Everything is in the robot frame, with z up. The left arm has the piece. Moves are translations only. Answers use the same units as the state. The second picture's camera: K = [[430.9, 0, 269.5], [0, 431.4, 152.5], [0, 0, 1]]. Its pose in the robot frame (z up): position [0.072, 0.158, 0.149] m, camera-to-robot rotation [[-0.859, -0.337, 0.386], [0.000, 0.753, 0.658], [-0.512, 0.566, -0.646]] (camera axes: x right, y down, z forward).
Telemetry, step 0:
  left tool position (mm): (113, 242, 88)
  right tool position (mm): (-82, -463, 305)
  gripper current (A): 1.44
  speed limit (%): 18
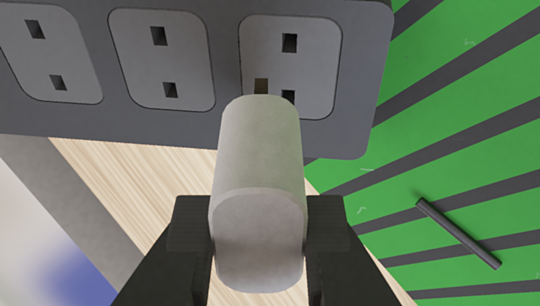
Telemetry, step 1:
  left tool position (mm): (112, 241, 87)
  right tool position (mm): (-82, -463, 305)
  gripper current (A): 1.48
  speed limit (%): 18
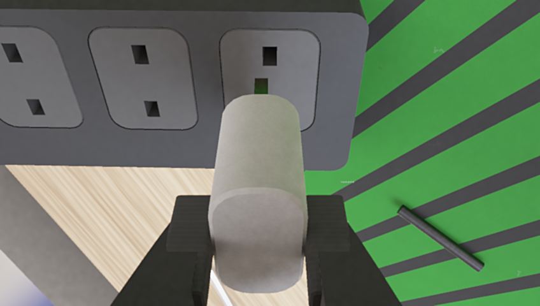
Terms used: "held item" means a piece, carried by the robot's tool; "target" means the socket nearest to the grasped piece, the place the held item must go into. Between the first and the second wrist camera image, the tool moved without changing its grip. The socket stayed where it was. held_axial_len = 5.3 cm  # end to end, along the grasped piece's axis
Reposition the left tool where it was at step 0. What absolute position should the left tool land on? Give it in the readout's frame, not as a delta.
(113, 242, 88)
